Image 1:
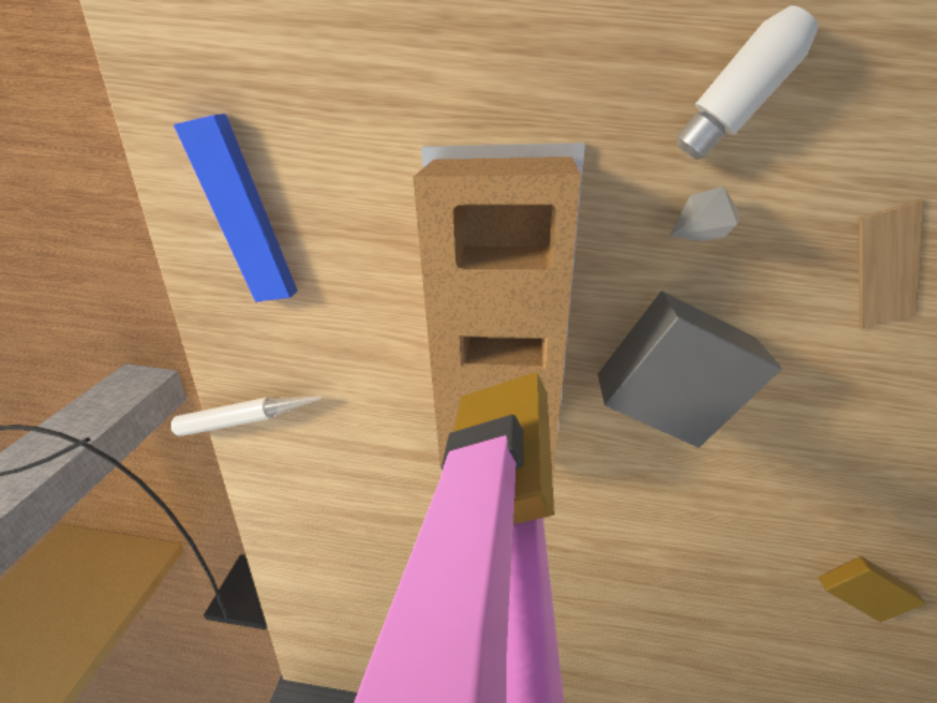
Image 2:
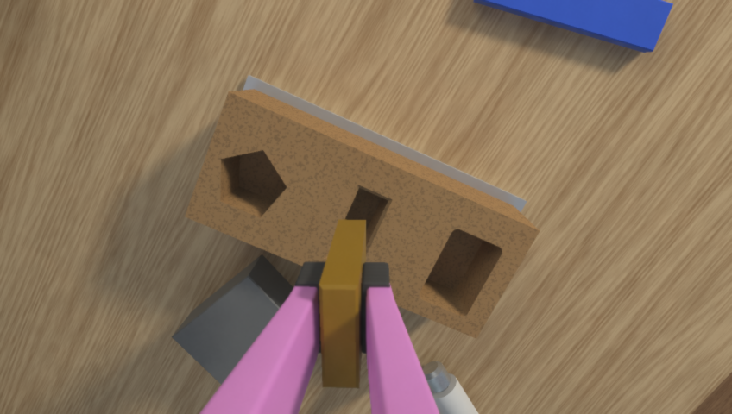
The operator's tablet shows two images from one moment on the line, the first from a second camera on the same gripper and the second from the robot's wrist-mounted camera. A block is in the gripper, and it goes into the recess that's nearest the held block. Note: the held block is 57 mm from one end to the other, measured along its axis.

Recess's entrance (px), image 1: (503, 353)
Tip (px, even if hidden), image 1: (503, 393)
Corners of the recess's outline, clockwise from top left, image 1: (462, 338), (544, 340), (542, 367), (463, 365)
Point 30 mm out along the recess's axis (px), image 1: (499, 394)
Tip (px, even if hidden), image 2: (352, 257)
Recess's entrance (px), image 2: (357, 229)
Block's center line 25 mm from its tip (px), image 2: (348, 286)
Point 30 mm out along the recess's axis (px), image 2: (354, 254)
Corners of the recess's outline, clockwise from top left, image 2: (359, 188), (388, 201), (356, 268), (327, 256)
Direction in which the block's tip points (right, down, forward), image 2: [0.03, -0.28, 0.96]
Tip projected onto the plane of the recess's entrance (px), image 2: (356, 232)
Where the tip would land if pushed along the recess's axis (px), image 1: (506, 353)
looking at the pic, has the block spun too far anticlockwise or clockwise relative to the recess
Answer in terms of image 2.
anticlockwise
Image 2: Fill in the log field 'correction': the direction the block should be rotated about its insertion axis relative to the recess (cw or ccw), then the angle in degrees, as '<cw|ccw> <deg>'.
cw 24.1
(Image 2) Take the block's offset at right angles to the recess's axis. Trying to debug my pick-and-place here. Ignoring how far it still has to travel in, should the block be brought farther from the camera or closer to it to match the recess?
Closer
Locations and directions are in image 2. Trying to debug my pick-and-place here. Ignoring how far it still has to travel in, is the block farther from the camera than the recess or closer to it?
Farther
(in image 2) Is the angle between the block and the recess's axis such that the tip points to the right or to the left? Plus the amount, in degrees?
0.4 deg right
